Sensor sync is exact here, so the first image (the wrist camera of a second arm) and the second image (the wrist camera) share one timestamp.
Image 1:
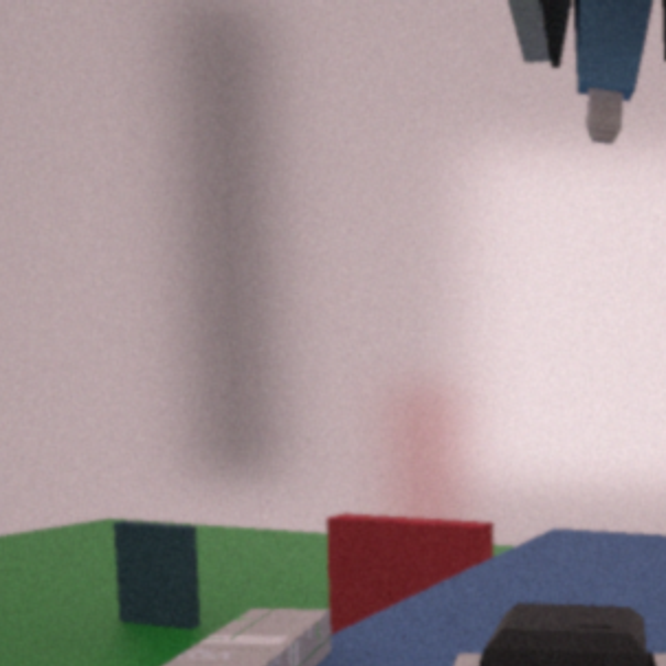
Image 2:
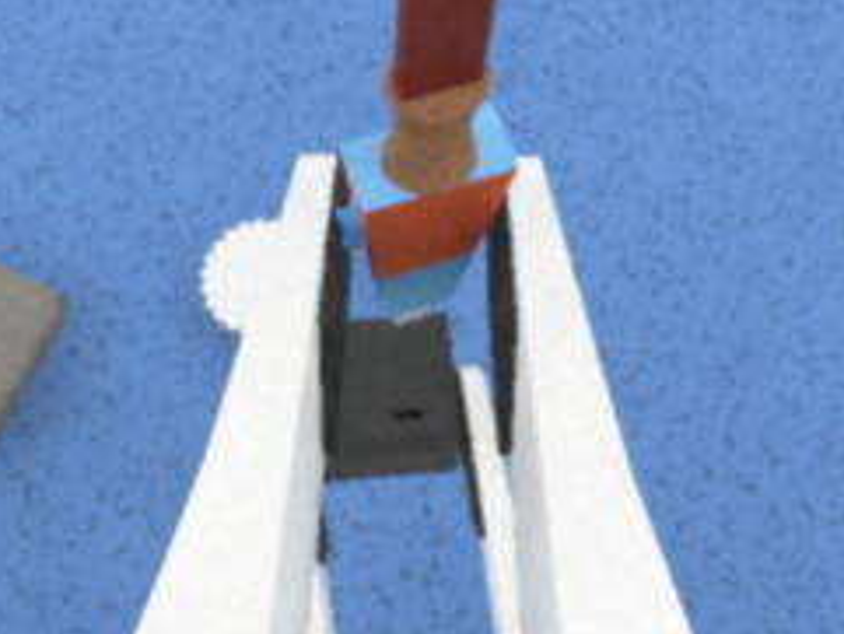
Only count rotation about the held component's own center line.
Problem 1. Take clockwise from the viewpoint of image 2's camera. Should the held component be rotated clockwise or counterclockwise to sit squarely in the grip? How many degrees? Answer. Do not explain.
20° clockwise
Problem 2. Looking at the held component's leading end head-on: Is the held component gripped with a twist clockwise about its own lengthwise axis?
yes
